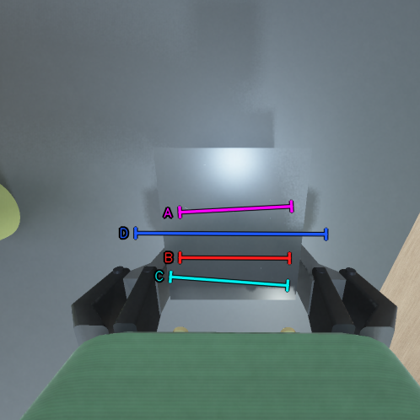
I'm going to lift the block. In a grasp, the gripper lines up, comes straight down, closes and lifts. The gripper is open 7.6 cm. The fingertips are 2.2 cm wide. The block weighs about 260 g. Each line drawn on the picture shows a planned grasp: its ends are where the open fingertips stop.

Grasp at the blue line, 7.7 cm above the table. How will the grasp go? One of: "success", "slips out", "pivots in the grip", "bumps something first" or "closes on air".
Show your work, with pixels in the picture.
Open fingertips: [135, 233] and [326, 234]
Way in: clear.
Between the pads: nothing. They close 0.4 cm short of it.
Answer: closes on air
